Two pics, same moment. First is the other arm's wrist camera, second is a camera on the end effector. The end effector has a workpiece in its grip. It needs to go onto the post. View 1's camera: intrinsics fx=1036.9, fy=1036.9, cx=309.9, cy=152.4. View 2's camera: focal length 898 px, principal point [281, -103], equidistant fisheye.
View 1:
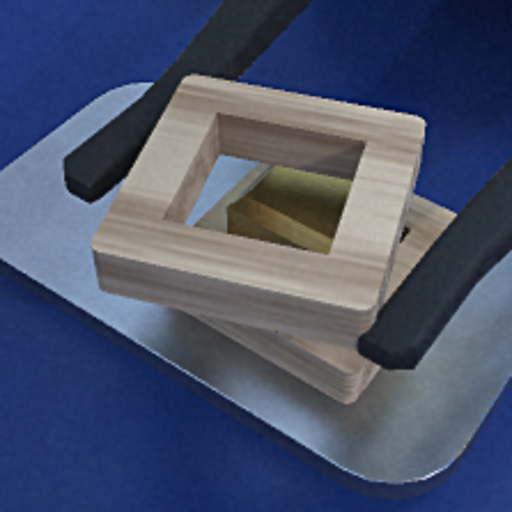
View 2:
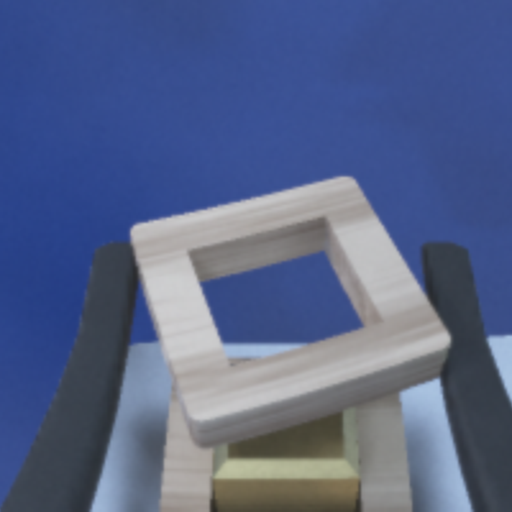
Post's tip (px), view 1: [319, 186]
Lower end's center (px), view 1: [269, 221]
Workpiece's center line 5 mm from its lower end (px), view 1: [269, 195]
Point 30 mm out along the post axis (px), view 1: [326, 18]
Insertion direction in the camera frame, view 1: [-0.02, 0.73, 0.68]
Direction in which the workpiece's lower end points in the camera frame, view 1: [-0.02, 0.73, 0.68]
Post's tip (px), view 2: [286, 412]
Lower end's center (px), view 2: [281, 319]
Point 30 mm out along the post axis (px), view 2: [287, 282]
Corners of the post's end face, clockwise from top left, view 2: [231, 367], [340, 367], [344, 459], [227, 459]
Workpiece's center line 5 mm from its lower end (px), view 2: [281, 299]
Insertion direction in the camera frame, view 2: [0.00, 0.89, 0.45]
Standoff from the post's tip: 4.5 mm
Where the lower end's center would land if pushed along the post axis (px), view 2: [281, 337]
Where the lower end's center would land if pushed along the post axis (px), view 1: [269, 243]

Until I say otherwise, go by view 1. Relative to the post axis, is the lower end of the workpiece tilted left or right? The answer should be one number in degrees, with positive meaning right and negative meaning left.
0

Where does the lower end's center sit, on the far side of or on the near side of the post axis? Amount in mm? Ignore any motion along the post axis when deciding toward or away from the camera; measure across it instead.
Near side, 11.4 mm

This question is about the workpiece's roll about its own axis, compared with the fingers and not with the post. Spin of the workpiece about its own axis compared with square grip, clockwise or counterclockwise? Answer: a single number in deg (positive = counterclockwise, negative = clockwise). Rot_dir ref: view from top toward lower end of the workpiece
19

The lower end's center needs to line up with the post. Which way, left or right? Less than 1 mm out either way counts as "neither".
Right

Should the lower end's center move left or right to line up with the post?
Right

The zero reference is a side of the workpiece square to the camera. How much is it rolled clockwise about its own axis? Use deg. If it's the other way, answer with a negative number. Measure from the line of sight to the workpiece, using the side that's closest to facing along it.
17

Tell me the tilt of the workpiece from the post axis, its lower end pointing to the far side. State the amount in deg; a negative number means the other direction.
0

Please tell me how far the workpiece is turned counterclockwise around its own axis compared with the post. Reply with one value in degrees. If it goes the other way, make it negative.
19

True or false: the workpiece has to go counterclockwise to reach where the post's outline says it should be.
False.
